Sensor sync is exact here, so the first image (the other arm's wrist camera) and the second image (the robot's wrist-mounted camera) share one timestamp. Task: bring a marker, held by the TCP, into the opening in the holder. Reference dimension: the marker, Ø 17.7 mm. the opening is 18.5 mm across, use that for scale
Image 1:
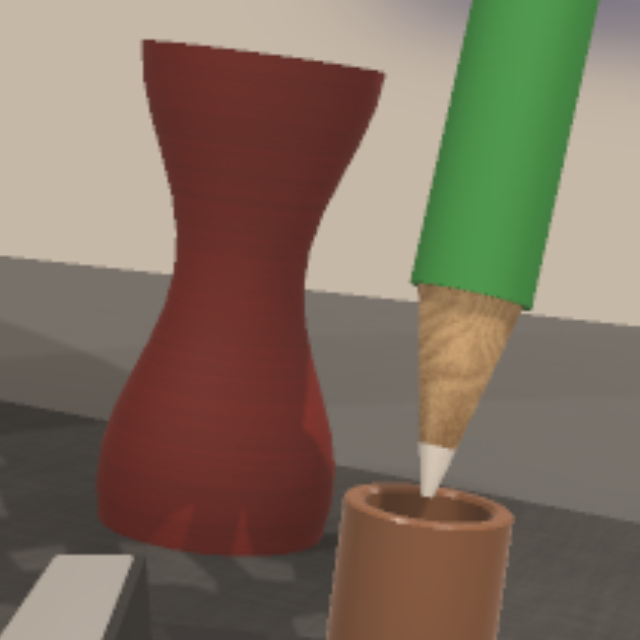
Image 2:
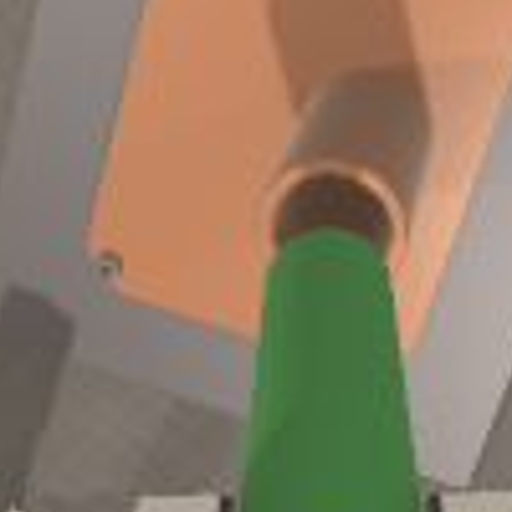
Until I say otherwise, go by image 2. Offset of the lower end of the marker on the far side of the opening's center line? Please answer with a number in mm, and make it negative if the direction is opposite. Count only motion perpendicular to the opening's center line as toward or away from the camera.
0
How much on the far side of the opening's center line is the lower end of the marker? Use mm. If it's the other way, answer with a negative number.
0
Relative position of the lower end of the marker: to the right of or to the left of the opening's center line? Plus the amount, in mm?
0 mm
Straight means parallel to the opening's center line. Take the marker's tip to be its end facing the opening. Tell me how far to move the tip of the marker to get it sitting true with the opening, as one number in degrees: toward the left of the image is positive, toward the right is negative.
-5.5°
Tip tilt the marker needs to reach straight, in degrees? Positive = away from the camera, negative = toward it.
-9.9°
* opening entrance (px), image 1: (429, 503)
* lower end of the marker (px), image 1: (426, 496)
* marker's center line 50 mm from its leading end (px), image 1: (502, 150)
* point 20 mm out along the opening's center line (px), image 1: (447, 364)
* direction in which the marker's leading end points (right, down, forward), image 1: [-0.21, 0.98, -0.04]
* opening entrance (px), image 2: (331, 231)
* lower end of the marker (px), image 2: (327, 232)
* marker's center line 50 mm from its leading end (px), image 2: (328, 341)
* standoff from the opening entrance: 1 mm
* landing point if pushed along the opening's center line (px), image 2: (328, 230)
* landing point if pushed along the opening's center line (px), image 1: (425, 503)
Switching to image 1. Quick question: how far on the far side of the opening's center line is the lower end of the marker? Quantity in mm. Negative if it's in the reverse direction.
0
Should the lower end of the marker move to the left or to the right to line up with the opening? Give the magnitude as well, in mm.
0 mm
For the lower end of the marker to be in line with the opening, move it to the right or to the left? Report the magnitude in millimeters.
0 mm
